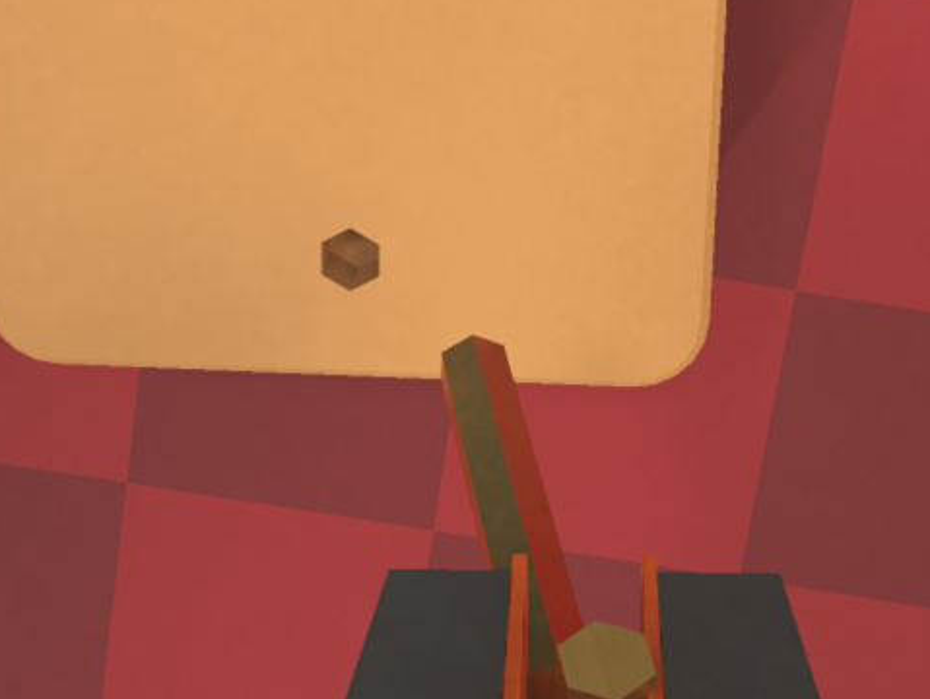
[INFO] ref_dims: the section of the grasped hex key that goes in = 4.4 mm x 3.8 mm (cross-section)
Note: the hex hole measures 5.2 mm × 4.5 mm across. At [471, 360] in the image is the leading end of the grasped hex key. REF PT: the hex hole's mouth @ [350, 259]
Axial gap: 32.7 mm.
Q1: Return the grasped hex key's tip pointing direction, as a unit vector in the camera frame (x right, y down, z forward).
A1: [-0.20, -0.50, 0.84]

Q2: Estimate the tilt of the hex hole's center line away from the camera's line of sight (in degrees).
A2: 21

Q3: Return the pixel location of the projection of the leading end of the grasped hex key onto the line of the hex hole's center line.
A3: [280, 442]

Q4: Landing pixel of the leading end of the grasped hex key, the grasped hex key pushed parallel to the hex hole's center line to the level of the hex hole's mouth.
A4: [501, 192]

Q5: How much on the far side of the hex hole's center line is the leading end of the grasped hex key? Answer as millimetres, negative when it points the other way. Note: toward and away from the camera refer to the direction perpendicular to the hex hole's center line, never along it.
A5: -8.6

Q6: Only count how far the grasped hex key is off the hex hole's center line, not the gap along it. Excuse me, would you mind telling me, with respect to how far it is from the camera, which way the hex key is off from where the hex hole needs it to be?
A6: Too near the camera

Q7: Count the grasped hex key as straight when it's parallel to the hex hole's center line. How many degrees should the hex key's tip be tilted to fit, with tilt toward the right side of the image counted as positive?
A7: 18°

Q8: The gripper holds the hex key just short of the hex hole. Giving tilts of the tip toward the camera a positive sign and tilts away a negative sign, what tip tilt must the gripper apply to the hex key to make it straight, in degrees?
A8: -14°

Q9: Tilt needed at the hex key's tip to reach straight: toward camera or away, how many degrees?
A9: Away, 14°
